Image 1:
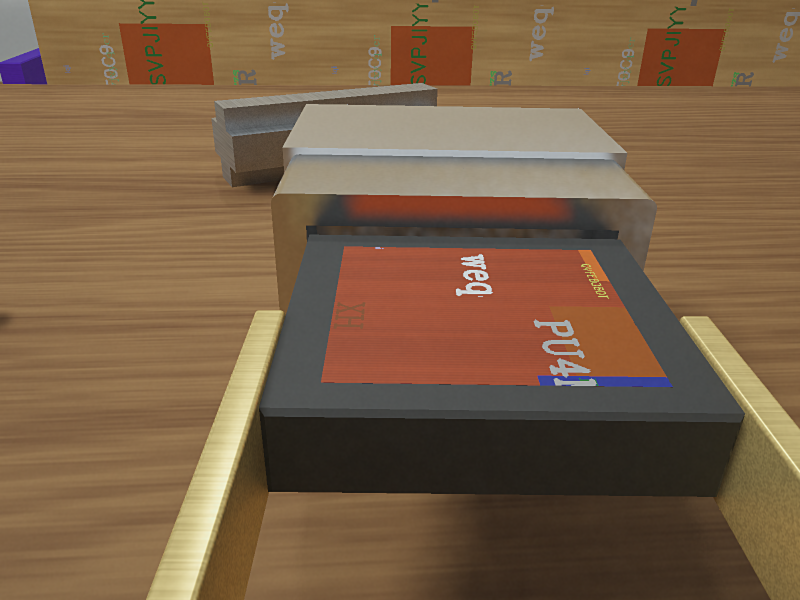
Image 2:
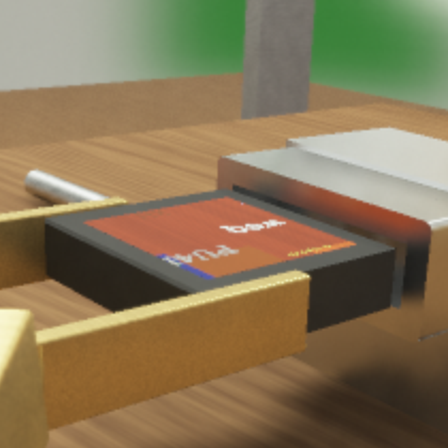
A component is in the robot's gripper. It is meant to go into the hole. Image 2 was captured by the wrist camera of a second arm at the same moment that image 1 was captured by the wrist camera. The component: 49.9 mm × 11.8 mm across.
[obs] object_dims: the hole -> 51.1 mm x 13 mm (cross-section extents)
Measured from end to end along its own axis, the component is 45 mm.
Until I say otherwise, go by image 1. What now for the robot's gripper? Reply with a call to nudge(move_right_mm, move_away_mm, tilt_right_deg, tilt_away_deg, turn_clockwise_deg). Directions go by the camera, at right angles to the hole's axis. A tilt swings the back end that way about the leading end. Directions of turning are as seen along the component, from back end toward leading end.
nudge(-0.2, 0.0, 0, 0, 0)
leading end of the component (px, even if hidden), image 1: [462, 268]
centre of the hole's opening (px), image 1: [460, 263]
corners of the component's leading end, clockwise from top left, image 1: [313, 236], [614, 241], [603, 297], [316, 293]
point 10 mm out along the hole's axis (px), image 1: [465, 292]
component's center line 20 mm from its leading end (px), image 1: [474, 332]
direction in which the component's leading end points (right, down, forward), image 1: [0.00, -0.49, 0.87]
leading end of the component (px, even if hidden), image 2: [304, 243]
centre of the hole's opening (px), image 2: [310, 242]
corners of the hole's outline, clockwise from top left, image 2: [232, 183], [407, 244], [400, 309], [230, 240]
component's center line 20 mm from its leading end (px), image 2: [228, 260]
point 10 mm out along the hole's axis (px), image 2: [273, 250]
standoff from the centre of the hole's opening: 1.7 mm
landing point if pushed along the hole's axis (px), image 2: [310, 242]
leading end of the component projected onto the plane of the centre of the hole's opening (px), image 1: [461, 263]
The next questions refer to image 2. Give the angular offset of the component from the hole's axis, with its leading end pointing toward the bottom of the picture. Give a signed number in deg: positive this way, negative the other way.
0
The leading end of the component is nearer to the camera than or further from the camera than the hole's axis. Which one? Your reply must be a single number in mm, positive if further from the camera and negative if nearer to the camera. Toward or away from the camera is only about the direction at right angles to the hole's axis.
-0.2
